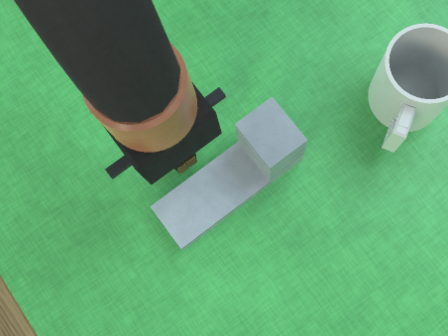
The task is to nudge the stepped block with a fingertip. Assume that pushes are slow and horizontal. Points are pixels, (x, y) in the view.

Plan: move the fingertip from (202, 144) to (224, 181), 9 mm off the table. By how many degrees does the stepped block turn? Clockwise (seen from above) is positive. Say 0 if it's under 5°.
-27
